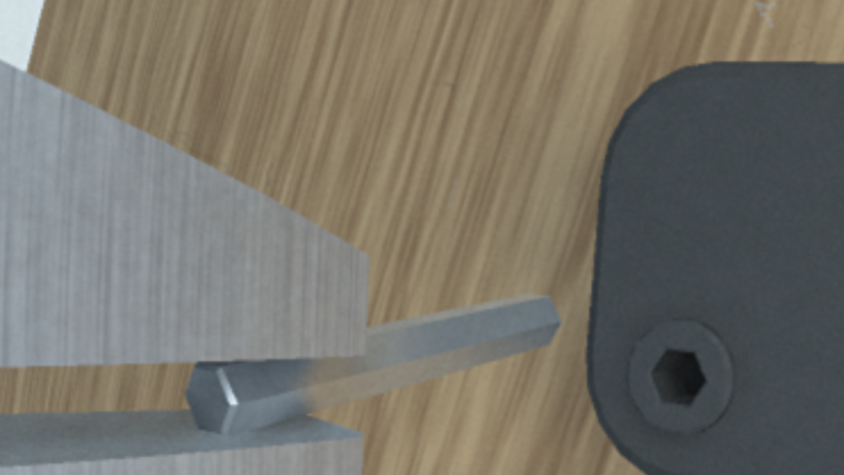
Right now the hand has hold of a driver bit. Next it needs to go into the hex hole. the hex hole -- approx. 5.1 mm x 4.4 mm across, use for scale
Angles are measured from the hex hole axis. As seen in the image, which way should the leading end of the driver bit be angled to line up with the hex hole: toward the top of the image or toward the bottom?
bottom
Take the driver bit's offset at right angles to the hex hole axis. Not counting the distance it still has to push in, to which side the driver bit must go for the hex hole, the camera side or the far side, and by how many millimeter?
To the camera side, 11.1 mm.
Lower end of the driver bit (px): [539, 318]
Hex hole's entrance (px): [676, 377]
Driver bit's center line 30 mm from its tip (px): [289, 380]
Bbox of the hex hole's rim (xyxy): [650, 349, 703, 405]
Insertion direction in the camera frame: [0.55, 0.02, 0.83]
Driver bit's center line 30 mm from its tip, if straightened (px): [286, 332]
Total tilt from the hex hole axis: 6°
